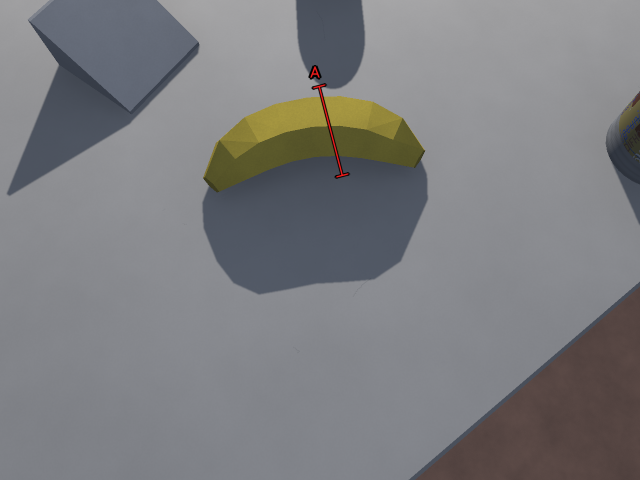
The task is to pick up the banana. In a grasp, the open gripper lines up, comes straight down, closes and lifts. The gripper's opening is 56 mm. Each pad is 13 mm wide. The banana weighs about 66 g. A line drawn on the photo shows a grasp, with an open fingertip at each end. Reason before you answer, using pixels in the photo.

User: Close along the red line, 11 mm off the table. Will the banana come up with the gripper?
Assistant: Open fingertips: [319, 86] and [342, 175]
Way in: clear.
The fingers overlap it by 19 mm from their tips.
Width at the pads: 36 mm
Once gripped, the pads press on it about 10° from head-on.
Weight: about 66 g
Center of mass: [311, 136], 13 mm horizontally from the middle of where it's gripped
The pads can hold that.
Answer: Yes
